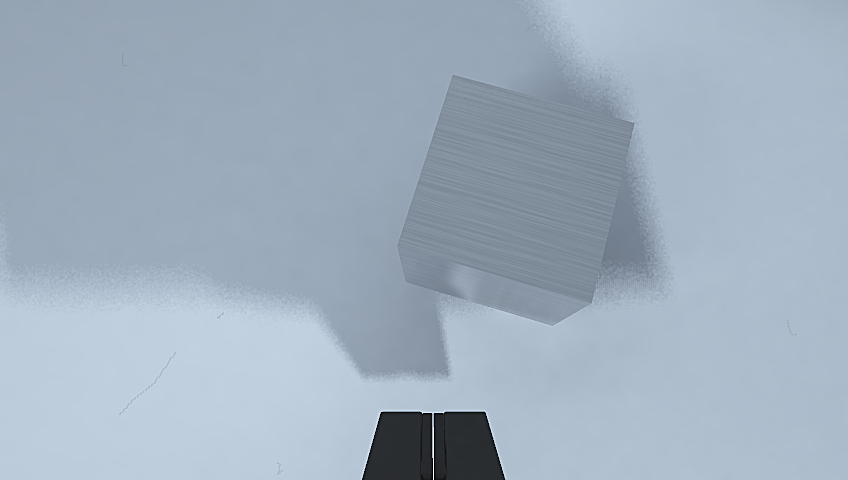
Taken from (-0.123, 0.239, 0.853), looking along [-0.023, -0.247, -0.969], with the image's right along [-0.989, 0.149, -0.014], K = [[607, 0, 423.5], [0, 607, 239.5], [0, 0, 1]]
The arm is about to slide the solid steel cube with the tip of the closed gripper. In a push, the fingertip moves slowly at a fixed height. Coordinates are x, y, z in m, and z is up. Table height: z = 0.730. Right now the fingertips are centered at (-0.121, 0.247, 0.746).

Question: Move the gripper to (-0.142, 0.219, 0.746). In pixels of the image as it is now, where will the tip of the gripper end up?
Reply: (522, 264)

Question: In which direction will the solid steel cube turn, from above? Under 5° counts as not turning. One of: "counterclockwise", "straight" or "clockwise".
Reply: counterclockwise
